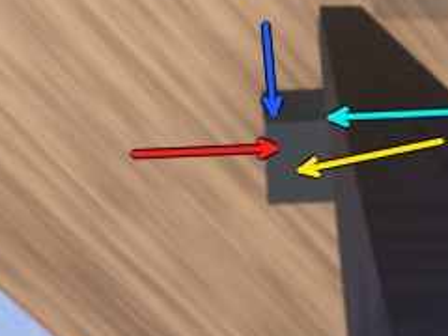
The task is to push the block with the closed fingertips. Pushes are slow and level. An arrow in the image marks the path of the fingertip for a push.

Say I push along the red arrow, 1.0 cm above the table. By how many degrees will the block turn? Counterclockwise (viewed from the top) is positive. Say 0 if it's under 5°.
0
